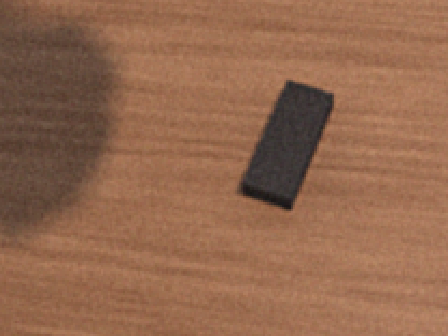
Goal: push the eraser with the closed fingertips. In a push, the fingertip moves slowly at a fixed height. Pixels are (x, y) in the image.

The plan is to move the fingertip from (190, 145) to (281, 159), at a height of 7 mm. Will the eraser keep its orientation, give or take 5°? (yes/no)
no
